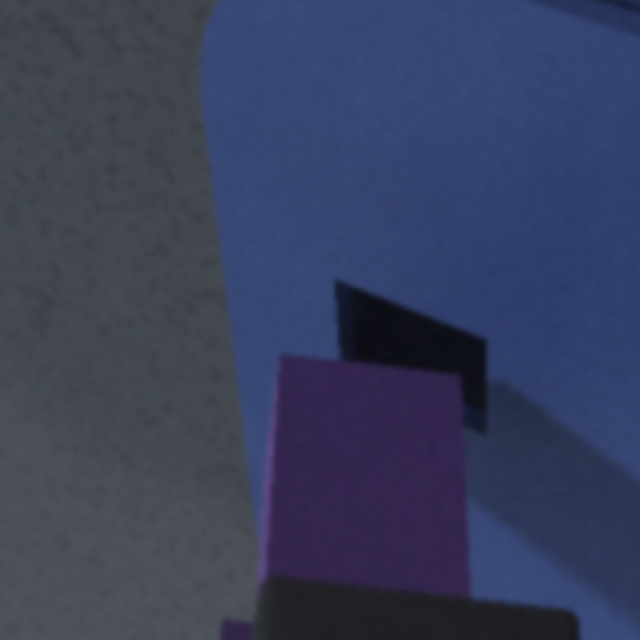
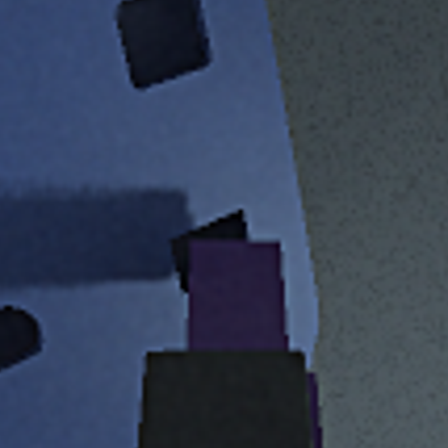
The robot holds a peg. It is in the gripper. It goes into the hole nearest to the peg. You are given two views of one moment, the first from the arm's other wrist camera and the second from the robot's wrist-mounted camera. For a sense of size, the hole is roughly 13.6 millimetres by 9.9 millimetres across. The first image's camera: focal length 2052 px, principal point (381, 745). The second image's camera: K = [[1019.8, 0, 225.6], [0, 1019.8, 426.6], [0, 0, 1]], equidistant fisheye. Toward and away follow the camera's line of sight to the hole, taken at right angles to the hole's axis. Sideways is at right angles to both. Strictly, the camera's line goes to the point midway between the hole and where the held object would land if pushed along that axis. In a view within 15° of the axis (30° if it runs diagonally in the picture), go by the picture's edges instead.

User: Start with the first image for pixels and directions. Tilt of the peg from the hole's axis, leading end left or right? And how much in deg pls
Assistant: Left, 23 degrees
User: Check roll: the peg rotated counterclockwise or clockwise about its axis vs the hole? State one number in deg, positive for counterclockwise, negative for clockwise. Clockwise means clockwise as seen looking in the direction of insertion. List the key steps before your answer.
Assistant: Across its leading end, its midline runs from (279, 404) to (442, 423)
Matched to the hole, that would run from (279, 413) to (443, 414)
So it's rolled about 8° clockwise
=> -8
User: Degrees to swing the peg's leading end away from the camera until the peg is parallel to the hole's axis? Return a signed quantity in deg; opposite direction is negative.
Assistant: -26
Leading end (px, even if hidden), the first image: (361, 414)
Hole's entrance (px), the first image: (411, 357)
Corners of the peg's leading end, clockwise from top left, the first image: (286, 356), (451, 376), (433, 469), (273, 450)
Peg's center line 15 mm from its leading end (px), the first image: (359, 539)
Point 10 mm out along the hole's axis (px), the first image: (339, 437)
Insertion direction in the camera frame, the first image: [0.54, -0.68, 0.49]
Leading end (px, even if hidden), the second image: (235, 265)
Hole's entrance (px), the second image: (212, 251)
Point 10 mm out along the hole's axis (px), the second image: (246, 270)
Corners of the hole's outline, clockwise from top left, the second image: (169, 239), (243, 208), (254, 262), (182, 295)
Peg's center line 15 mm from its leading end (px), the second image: (236, 326)
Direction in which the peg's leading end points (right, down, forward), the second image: [0.00, -0.70, 0.71]
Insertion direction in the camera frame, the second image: [-0.51, -0.42, 0.75]
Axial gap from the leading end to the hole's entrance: 7.1 mm
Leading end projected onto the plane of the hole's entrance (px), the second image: (212, 251)
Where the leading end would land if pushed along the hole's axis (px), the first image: (411, 358)
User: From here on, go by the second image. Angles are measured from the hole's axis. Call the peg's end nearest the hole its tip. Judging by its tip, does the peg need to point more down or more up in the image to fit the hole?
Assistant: down
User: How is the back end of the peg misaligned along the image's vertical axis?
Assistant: Tilted down
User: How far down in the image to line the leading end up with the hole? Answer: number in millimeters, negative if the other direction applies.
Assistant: -0.1
